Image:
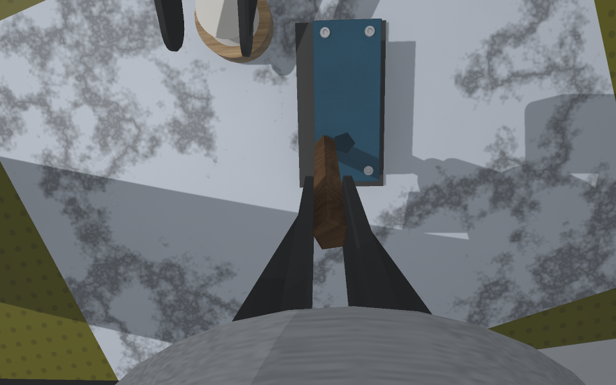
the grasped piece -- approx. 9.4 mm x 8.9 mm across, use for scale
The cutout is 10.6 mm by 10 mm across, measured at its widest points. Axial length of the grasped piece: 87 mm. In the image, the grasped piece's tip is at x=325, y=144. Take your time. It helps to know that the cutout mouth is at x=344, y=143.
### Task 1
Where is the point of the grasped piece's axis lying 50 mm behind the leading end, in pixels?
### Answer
x=327, y=182
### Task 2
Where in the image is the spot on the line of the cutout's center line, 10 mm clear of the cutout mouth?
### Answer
x=345, y=144
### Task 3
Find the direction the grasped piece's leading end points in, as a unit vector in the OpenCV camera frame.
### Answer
[0.03, -0.39, 0.92]
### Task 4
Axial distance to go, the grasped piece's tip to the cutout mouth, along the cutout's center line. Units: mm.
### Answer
Unclear from nearly end-on: roughly 0 to 12 mm. A look from the side would settle it.
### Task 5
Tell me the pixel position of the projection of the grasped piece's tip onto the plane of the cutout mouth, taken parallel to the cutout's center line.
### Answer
x=325, y=144
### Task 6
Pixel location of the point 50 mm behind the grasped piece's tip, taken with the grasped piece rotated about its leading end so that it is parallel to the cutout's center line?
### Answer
x=329, y=153
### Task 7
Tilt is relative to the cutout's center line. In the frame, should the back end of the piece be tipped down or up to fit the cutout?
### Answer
up
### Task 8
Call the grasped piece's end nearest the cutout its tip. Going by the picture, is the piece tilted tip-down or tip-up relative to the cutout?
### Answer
tip-up
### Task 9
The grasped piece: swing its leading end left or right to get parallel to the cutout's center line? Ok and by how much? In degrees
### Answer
Left, 1°
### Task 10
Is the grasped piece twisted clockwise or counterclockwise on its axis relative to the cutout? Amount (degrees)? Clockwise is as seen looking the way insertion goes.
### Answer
Counterclockwise, 27°
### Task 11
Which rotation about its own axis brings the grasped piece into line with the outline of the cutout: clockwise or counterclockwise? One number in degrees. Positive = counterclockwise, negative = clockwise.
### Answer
-27
